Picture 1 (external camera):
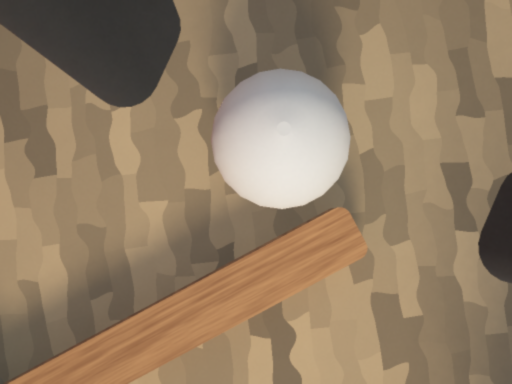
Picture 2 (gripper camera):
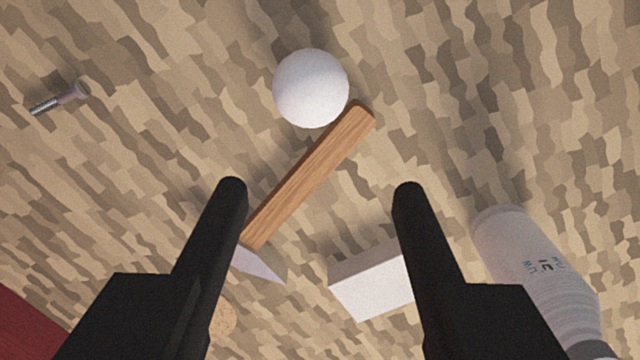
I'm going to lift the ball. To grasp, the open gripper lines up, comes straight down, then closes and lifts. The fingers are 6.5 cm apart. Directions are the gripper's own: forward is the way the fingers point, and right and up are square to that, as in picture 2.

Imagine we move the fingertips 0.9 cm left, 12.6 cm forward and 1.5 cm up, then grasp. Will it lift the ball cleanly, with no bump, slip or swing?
Yes.

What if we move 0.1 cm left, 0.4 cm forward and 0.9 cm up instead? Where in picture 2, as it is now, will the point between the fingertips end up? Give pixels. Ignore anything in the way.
(318, 177)
